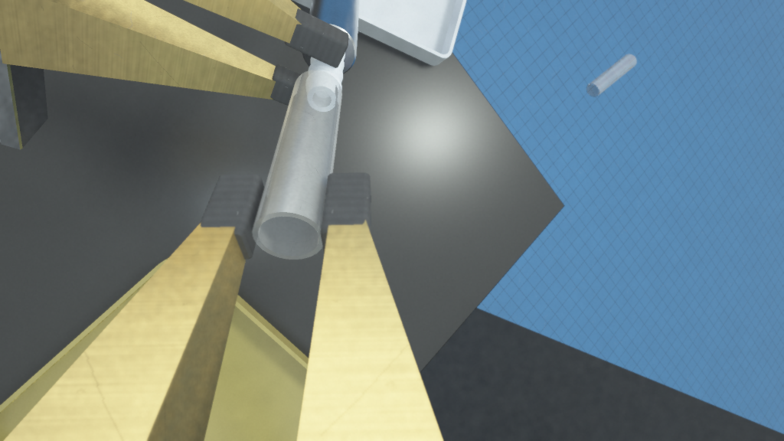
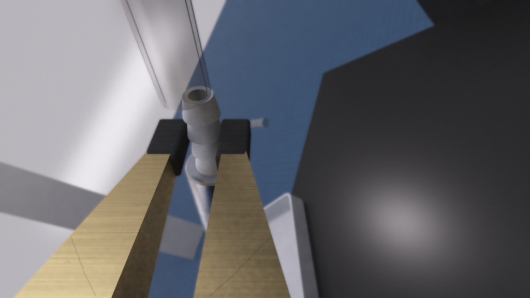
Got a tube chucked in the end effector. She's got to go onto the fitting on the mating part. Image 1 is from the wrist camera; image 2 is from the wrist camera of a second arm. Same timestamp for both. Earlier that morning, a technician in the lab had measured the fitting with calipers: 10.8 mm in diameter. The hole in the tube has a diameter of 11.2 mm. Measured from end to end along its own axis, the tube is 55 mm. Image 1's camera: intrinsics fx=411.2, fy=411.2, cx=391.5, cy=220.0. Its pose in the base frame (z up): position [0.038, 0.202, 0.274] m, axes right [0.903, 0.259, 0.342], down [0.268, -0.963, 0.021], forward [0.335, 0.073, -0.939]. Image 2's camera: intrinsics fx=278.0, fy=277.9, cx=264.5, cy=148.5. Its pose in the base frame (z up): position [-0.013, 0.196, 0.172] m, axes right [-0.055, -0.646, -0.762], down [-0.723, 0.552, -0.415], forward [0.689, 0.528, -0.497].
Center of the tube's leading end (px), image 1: (318, 92)
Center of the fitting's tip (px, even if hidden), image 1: (321, 99)
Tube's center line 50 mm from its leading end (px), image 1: (292, 218)
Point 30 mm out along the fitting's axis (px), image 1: (311, 168)
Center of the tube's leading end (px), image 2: (185, 94)
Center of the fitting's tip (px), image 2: (197, 94)
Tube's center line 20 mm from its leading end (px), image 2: (161, 16)
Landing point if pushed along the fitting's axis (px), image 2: (187, 99)
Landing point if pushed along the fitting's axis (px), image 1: (318, 89)

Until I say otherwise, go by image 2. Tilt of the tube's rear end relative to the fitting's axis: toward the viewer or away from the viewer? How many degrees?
Toward, 1°

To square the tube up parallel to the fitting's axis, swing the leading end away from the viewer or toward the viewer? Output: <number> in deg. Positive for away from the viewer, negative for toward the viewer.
-1

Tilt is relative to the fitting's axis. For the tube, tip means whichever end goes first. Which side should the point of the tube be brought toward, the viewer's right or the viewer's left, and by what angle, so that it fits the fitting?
The viewer's left, 3°

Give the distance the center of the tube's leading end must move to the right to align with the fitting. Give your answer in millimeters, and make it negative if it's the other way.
3.0

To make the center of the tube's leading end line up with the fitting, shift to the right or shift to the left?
Right

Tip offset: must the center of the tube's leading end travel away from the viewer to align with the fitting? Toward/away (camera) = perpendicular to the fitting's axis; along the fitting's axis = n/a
Yes

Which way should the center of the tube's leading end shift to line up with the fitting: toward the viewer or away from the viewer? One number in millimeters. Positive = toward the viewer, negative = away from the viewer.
-1.1

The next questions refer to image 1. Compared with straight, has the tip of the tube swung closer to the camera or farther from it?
farther
